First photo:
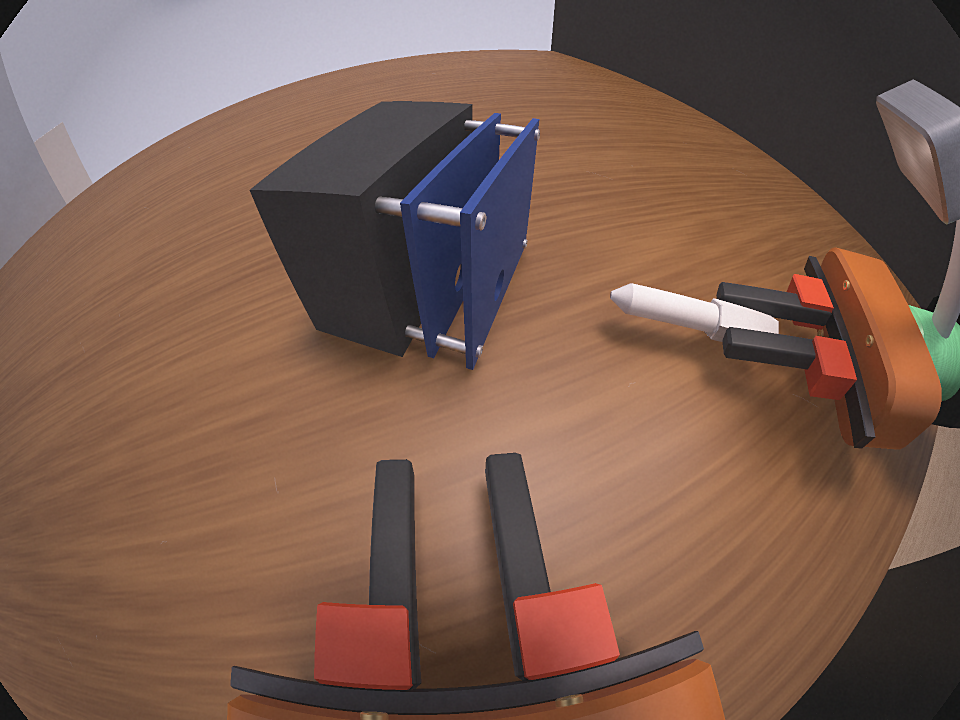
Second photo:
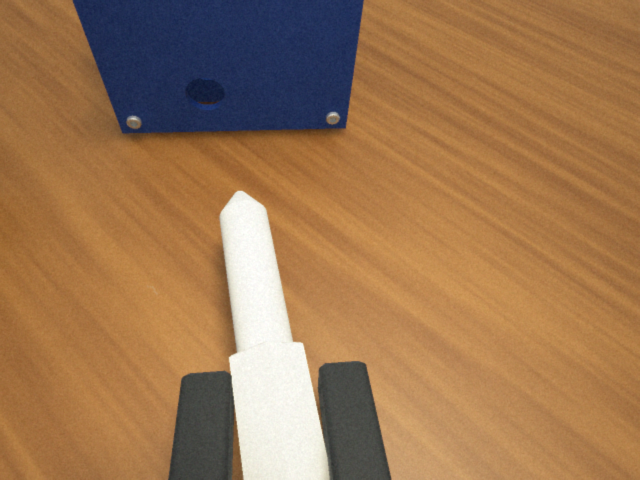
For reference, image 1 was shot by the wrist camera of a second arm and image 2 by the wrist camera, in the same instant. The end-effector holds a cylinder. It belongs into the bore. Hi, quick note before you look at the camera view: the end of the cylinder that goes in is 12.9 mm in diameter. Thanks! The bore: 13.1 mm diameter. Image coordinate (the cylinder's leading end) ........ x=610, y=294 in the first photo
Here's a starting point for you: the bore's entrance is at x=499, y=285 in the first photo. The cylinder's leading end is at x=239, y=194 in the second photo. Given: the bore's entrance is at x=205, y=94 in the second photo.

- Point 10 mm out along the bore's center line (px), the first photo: x=523, y=291
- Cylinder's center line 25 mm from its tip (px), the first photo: x=665, y=306
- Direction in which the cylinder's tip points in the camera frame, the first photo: [-0.98, -0.18, 0.11]
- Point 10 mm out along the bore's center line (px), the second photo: x=204, y=114
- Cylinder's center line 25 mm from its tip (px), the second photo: x=252, y=269
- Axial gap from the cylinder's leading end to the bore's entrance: 44 mm
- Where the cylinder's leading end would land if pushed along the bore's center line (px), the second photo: x=239, y=92
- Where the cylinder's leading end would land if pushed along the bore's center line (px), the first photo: x=507, y=266

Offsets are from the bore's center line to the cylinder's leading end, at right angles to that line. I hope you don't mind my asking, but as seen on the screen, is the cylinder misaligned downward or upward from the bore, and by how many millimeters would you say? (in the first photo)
Upward, 8 mm

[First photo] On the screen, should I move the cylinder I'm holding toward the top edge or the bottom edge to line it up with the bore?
bottom

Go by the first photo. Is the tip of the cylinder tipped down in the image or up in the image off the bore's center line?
Down

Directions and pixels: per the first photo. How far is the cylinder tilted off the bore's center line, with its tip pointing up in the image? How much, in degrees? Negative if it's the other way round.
-5

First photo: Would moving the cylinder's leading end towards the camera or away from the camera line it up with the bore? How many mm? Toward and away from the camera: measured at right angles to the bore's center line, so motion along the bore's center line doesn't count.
8 mm towards

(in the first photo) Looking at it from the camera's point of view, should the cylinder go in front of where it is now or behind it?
front

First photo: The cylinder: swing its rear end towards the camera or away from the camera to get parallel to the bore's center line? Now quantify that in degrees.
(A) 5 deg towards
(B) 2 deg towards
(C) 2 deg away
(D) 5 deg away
A

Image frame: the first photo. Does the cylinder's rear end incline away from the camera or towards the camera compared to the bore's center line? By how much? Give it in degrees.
5 deg away
